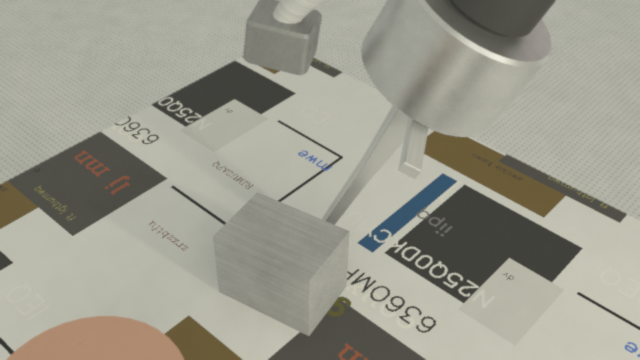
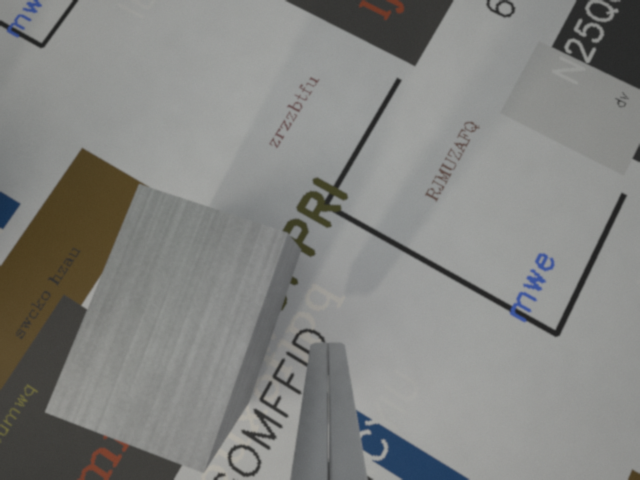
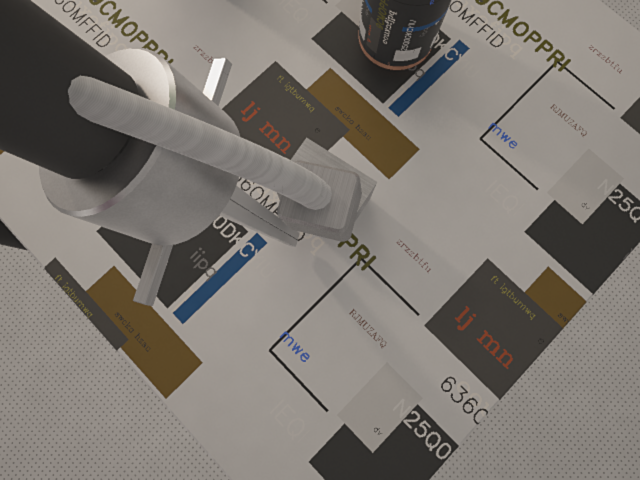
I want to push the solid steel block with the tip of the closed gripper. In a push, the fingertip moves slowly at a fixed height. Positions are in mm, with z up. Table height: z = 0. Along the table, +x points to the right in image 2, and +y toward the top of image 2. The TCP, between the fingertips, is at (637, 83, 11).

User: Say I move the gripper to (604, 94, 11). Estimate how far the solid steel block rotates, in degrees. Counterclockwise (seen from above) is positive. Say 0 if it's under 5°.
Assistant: 0

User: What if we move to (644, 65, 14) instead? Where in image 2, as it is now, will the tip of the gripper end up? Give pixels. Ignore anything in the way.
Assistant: (348, 406)
